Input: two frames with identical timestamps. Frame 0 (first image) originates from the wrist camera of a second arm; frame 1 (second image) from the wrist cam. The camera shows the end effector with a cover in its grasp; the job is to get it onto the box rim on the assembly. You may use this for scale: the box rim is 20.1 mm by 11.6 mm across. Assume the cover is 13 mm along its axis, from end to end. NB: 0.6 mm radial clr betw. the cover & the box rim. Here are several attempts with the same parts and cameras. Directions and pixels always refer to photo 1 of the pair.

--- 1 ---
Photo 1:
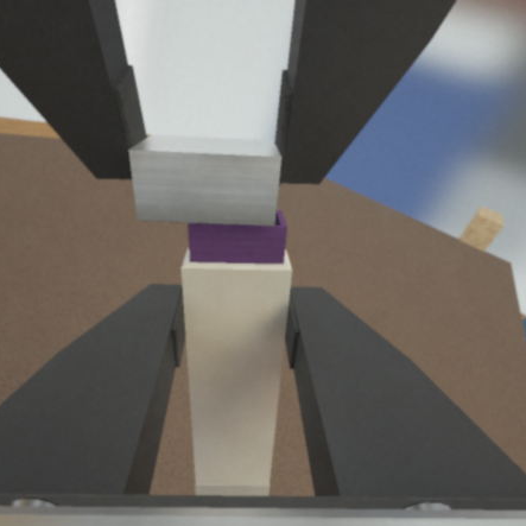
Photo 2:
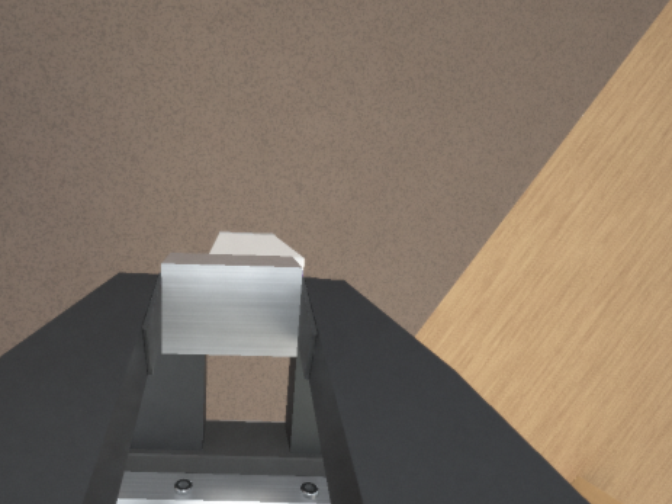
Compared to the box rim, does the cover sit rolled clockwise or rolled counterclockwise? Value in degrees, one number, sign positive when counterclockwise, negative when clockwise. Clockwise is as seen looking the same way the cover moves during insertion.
0
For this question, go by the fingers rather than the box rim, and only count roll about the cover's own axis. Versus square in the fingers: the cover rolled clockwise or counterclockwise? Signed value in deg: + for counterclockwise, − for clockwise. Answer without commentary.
0
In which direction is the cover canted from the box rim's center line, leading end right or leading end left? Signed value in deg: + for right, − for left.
-1
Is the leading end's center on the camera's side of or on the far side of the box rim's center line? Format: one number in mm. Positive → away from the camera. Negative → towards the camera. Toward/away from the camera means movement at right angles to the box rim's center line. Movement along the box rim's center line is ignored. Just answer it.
0.4
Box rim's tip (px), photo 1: (237, 216)

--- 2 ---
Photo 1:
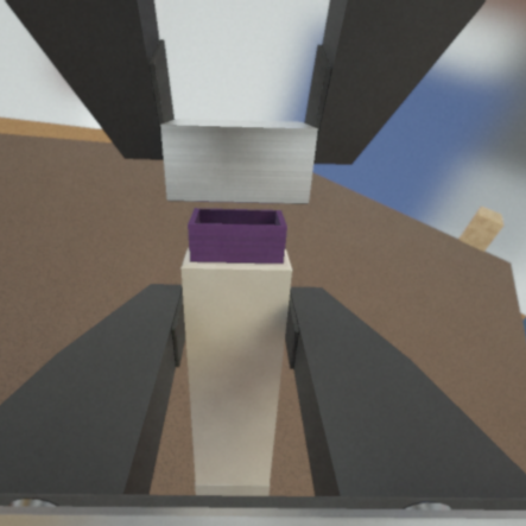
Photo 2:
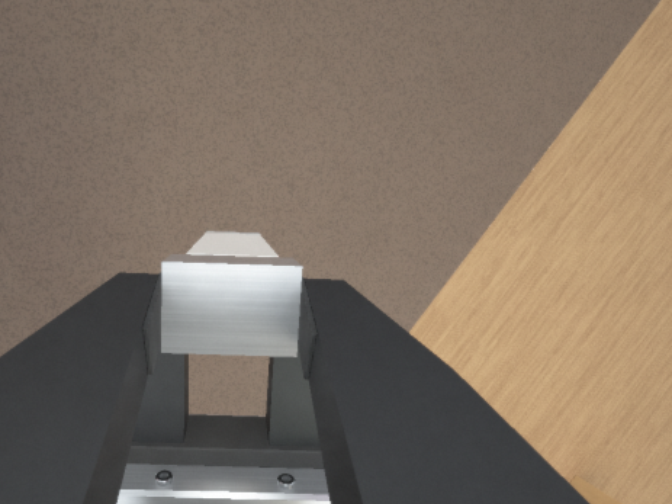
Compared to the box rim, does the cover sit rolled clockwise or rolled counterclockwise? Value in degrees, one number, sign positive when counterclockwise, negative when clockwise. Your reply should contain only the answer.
0
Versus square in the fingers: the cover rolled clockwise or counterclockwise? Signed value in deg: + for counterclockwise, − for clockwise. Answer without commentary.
0
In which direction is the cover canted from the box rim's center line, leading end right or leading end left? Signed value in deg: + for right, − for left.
0
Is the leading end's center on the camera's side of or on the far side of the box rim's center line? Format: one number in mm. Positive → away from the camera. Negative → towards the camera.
0.0
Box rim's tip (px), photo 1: (237, 216)

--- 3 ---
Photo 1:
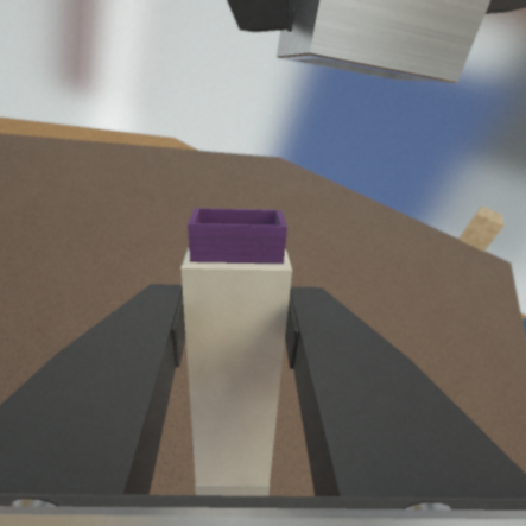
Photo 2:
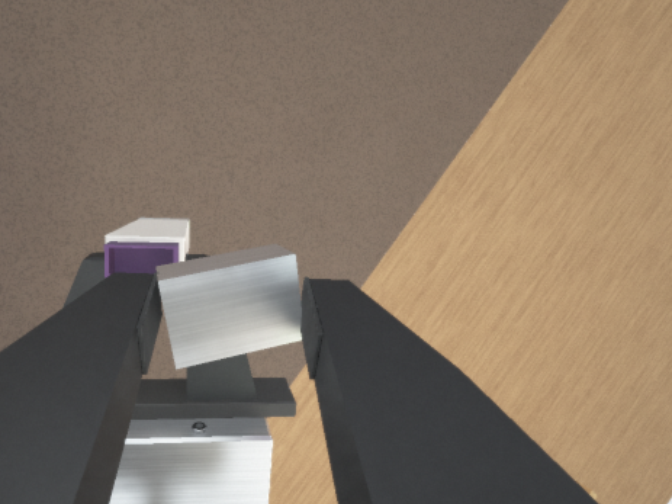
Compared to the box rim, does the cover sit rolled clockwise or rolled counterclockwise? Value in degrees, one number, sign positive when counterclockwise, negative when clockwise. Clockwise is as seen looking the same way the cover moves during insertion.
11
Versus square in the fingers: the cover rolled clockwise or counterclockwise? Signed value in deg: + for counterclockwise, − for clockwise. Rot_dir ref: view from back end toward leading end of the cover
11
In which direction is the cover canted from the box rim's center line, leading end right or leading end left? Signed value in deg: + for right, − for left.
-7
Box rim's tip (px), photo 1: (237, 216)

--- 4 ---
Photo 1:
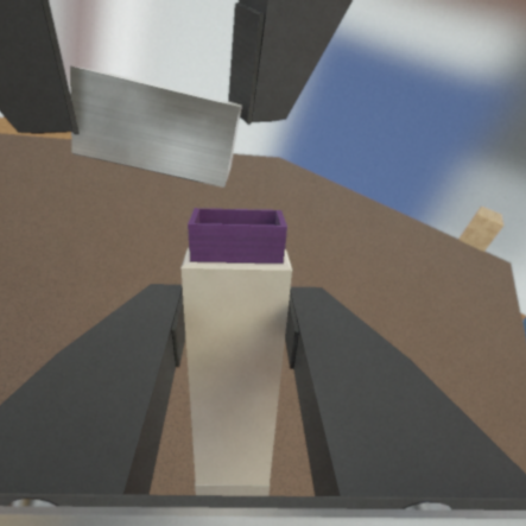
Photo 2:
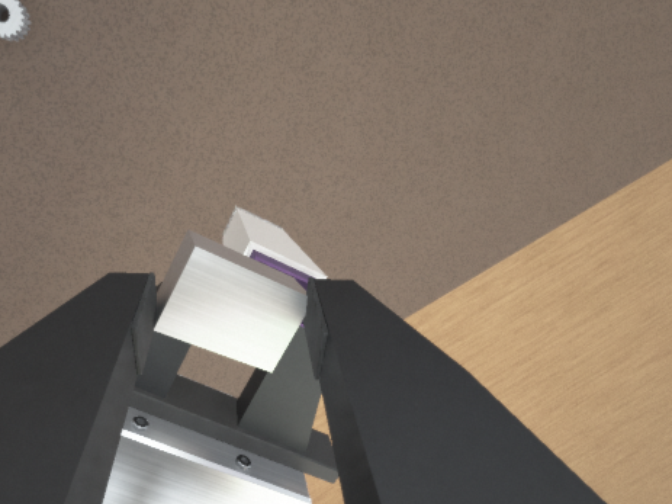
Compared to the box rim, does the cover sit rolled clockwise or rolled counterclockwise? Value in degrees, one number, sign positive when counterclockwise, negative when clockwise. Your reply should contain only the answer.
-2
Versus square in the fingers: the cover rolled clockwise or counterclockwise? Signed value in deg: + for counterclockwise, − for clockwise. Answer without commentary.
-26
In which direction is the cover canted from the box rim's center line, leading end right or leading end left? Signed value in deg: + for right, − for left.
-11
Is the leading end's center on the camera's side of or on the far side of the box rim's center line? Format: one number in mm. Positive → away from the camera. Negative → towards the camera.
-0.4
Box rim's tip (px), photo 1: (237, 216)

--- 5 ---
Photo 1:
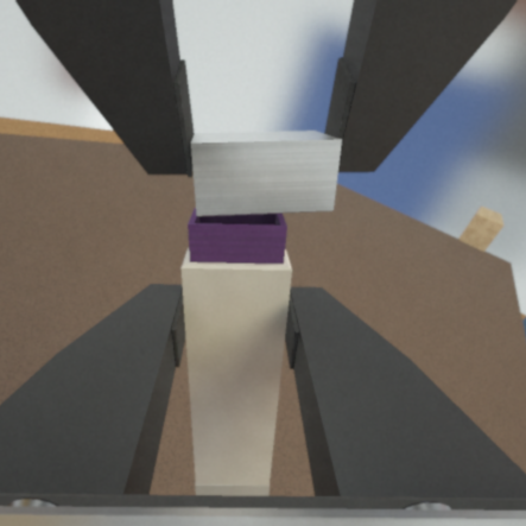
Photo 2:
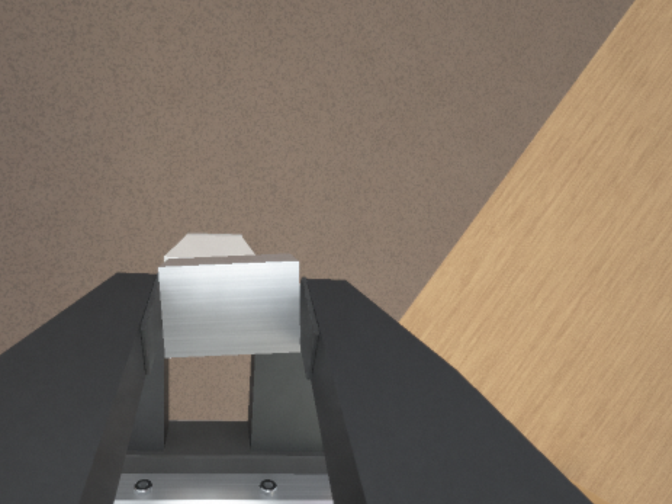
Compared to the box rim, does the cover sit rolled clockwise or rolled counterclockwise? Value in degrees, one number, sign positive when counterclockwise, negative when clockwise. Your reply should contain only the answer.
4
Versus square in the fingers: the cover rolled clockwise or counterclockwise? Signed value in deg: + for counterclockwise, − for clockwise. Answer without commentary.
4
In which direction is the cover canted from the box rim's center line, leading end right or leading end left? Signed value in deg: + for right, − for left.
2
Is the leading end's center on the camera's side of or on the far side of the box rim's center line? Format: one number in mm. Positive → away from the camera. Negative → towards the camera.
0.8
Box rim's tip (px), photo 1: (237, 216)
